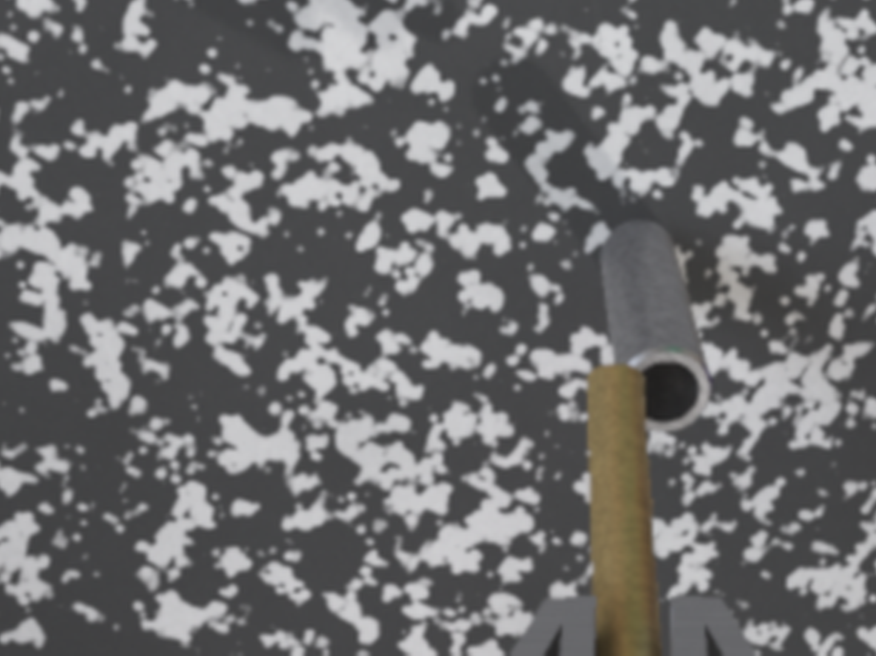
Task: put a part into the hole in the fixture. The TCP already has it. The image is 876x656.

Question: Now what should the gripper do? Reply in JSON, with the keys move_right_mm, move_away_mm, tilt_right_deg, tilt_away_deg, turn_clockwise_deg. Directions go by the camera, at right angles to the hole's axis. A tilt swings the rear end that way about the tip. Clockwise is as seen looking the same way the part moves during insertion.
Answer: {"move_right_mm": 4.5, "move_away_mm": 5.9, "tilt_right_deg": 5, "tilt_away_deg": -27, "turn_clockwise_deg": 0}
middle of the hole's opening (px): (665, 391)
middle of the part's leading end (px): (614, 378)
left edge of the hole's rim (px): (631, 398)
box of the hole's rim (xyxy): [630, 360, 700, 422]
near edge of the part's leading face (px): (610, 363)
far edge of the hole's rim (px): (670, 422)
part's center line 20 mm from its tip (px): (626, 625)
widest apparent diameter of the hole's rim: 70 px
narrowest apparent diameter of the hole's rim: 62 px
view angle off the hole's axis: 34°
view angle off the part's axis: 61°
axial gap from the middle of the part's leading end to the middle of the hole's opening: 5.3 mm
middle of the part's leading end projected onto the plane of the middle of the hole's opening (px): (610, 346)
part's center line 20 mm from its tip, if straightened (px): (635, 540)
